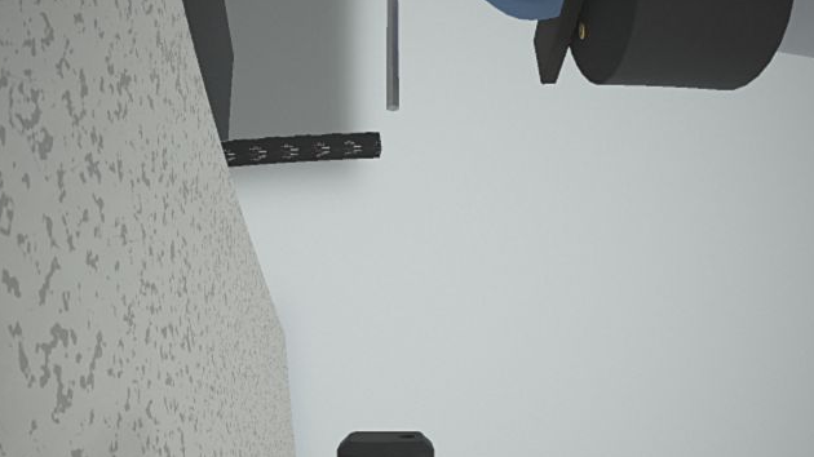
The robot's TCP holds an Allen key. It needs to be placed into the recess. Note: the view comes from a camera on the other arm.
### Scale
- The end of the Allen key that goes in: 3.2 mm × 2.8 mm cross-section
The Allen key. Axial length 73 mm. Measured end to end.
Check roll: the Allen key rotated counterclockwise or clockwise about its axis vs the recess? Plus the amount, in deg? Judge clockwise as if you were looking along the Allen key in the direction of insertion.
Unclear from this view: probably between 37 degrees clockwise and 4 degrees counterclockwise. A closer look or another angle would help.
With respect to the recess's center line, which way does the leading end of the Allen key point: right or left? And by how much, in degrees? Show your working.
Leading end at (392, 108)
30 mm back along its center line: (392, 4)
If it were straight, that would be at (391, 1)
The difference has a component of 0.8 px right
At about 4.16 px/mm, that's 0.8 / 4.16 = 0.2 mm
Its rear end leans asin(0.2 / 30) = 0° that way
Answer: 0 degrees
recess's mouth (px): (406, 436)
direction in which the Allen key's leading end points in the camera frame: [0.00, 0.99, -0.16]
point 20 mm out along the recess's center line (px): (405, 337)
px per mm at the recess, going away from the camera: 1.0
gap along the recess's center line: 68.5 mm
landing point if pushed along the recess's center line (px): (396, 437)
